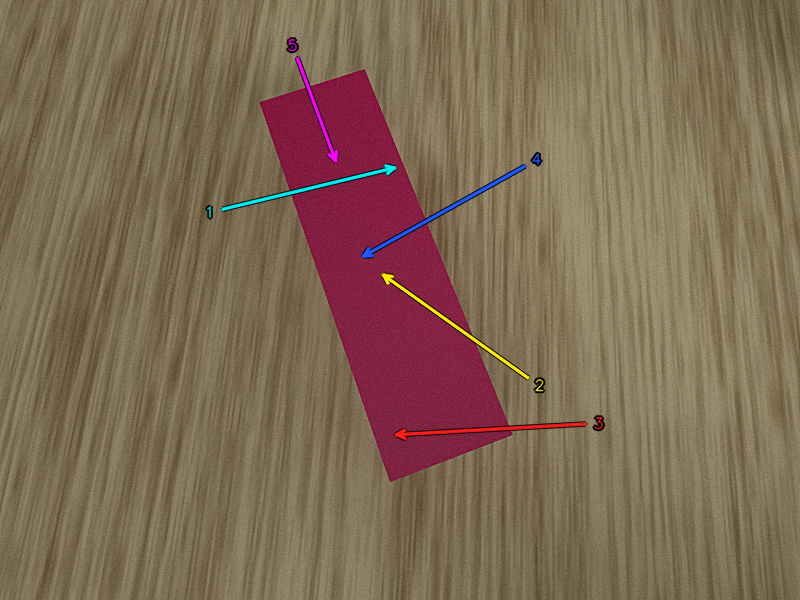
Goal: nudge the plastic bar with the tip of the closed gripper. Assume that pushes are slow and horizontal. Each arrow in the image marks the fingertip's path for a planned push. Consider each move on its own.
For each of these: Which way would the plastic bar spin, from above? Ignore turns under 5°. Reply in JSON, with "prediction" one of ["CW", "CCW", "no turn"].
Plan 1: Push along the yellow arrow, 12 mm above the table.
{"prediction": "CW"}
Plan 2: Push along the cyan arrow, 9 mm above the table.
{"prediction": "CW"}
